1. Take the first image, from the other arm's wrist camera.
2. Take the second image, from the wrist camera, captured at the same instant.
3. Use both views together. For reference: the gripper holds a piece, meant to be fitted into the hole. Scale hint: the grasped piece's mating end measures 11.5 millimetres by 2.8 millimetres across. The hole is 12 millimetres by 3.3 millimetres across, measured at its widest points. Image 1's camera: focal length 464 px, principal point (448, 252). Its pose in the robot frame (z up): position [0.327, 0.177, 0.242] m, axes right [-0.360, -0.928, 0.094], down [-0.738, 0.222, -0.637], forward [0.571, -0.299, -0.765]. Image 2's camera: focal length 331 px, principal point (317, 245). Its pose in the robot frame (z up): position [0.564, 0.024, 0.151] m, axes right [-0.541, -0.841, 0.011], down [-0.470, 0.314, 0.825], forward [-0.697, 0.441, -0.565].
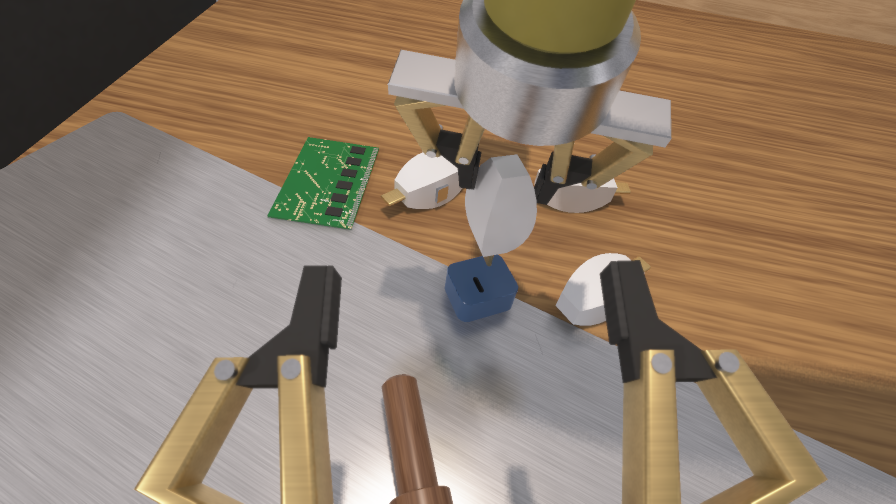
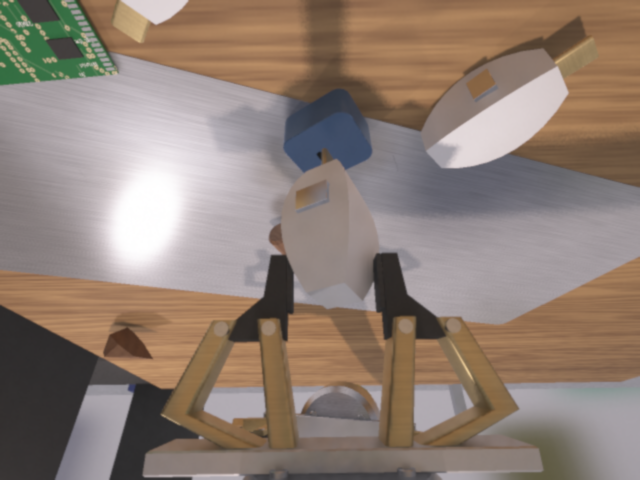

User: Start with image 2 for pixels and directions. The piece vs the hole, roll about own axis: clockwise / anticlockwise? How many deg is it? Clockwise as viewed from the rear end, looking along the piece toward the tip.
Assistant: clockwise, 5°

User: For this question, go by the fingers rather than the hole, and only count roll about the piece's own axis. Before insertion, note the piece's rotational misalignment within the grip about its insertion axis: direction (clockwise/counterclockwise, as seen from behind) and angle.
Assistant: Counterclockwise, 28°

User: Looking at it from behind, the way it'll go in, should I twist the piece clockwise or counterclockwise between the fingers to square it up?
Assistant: clockwise

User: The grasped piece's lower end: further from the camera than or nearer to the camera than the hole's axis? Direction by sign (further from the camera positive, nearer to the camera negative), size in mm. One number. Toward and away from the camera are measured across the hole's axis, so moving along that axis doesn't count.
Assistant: -11

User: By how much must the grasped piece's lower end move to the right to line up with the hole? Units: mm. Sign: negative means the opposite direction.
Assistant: -2

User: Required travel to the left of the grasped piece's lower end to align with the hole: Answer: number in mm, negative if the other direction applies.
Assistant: 2

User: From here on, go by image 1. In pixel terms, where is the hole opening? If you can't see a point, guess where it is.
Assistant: (478, 284)

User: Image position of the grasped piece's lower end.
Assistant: (486, 259)

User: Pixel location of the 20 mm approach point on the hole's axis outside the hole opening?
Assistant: (483, 264)

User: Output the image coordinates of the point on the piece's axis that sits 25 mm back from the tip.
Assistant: (493, 231)

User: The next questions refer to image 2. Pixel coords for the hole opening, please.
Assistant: (324, 159)

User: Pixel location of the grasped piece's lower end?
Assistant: (328, 156)

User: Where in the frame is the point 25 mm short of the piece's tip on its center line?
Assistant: (330, 196)

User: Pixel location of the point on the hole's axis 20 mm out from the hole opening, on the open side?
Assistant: (325, 188)

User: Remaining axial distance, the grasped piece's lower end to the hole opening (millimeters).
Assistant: 11 mm

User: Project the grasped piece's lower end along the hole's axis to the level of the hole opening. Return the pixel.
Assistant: (327, 141)

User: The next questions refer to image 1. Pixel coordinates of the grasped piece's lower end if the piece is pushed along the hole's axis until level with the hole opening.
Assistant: (483, 270)
